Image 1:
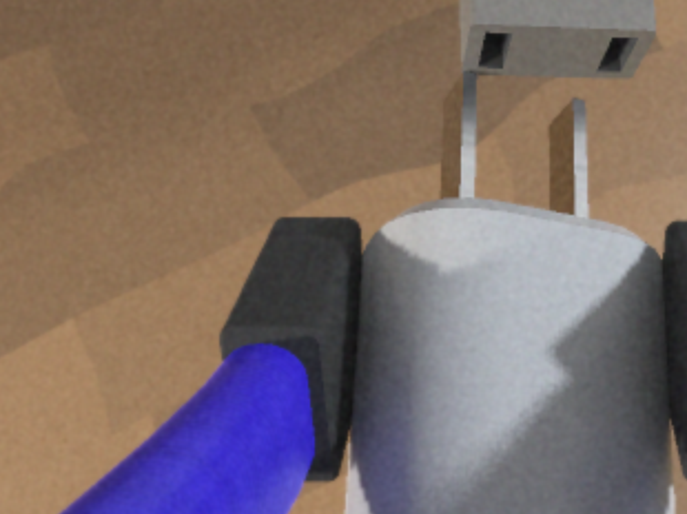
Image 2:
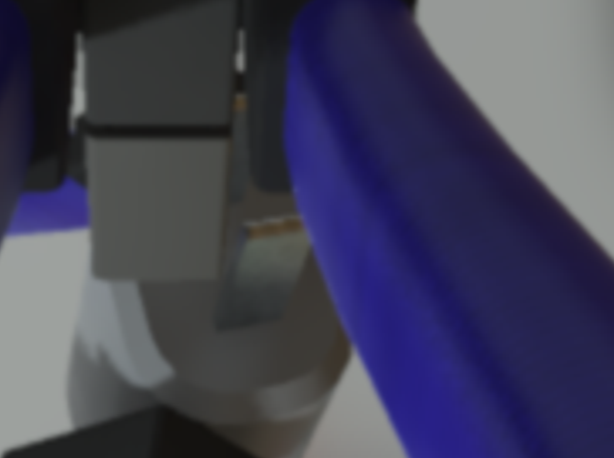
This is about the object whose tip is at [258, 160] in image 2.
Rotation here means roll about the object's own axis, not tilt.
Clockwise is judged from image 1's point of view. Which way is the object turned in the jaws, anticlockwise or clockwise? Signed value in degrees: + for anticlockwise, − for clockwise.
-23
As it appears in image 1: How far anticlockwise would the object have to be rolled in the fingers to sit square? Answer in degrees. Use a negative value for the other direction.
23
